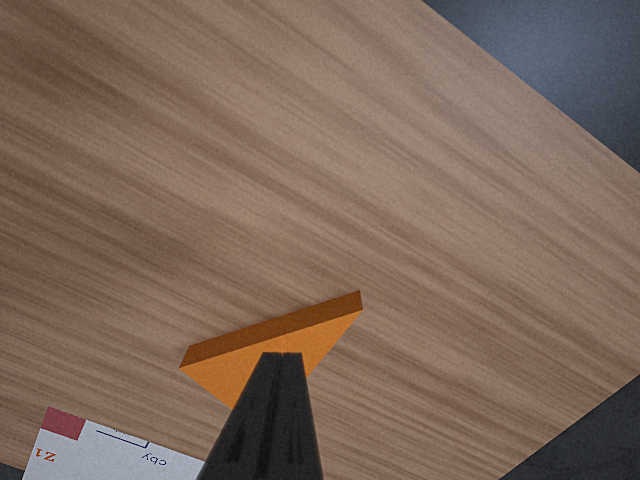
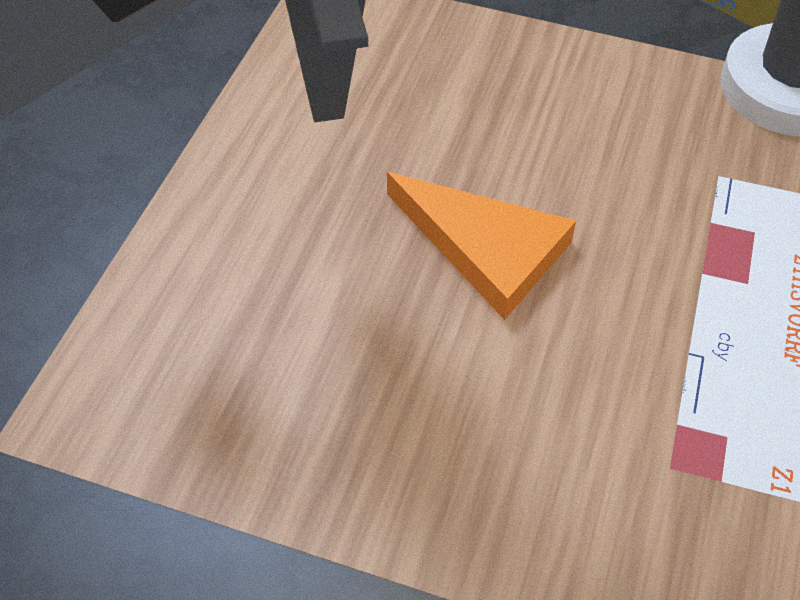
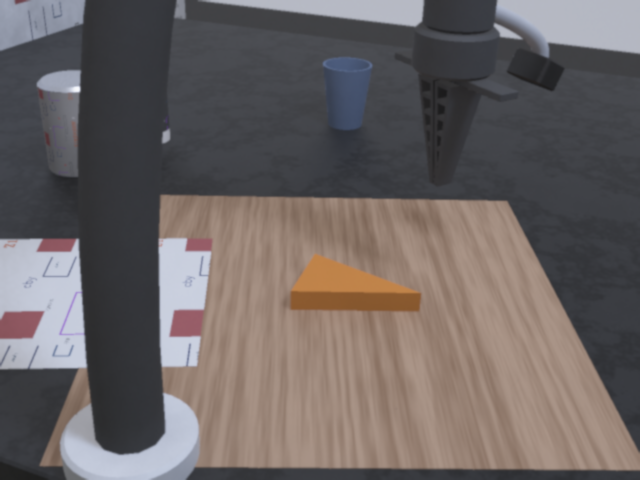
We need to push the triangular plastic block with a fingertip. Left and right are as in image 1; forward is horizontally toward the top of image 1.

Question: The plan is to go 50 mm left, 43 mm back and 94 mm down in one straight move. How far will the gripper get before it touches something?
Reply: All the way
